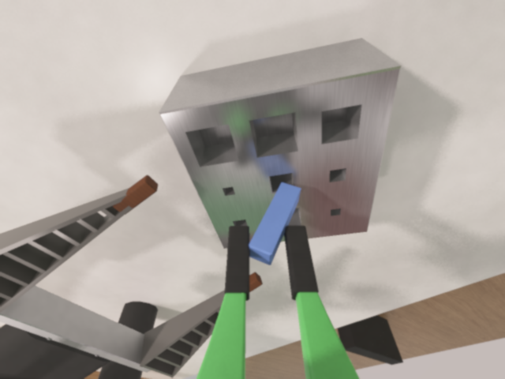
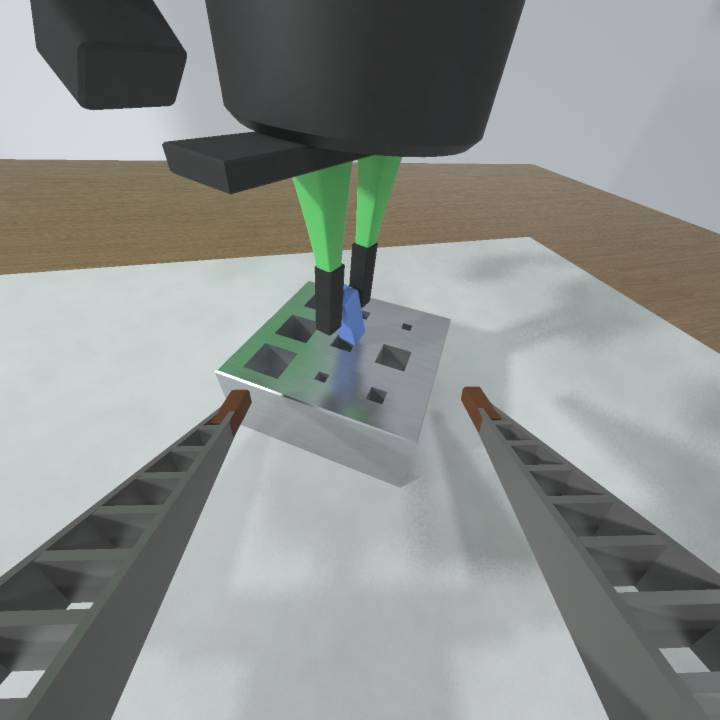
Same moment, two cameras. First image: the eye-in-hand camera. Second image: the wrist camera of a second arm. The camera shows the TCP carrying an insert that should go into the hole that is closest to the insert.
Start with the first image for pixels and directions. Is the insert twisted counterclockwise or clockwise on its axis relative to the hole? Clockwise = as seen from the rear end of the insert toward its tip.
clockwise
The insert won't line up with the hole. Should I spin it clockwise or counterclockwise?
Spin it 11° counterclockwise.
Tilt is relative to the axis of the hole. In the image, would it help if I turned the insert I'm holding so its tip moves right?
No
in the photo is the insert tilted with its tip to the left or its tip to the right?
right
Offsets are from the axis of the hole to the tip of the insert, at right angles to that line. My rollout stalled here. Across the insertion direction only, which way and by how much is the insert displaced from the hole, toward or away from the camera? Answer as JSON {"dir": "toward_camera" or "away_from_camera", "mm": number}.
{"dir": "away_from_camera", "mm": 4}
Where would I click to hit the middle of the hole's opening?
(281, 183)
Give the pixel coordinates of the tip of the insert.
(290, 191)
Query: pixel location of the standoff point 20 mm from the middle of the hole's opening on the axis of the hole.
(285, 208)
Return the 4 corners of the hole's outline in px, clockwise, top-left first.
(269, 176), (291, 173), (293, 190), (272, 193)
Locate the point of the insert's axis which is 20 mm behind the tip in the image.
(278, 216)
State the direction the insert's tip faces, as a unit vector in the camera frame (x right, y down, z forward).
[0.42, -0.67, 0.61]
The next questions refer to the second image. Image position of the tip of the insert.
(352, 335)
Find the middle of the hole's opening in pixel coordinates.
(344, 342)
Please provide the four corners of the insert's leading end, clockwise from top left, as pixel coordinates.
(350, 325), (363, 332), (355, 345), (341, 337)
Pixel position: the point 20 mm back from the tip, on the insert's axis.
(348, 319)
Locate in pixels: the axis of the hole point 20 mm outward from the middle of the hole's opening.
(345, 316)
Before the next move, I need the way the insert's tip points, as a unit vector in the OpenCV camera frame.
[0.09, 0.36, 0.93]
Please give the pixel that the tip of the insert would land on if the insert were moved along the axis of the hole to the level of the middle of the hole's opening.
(352, 339)
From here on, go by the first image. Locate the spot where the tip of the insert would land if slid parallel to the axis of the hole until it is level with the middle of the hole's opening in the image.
(289, 186)
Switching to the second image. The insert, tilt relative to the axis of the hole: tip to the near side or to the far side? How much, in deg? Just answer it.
24° to the far side
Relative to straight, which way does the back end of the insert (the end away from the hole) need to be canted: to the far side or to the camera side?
Far side
